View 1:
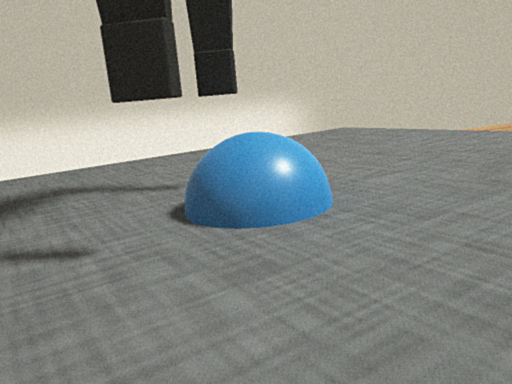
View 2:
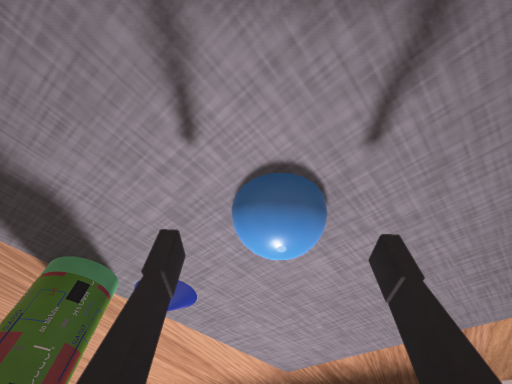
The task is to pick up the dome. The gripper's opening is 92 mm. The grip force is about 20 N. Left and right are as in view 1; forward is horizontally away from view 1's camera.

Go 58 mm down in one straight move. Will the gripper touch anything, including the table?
Yes
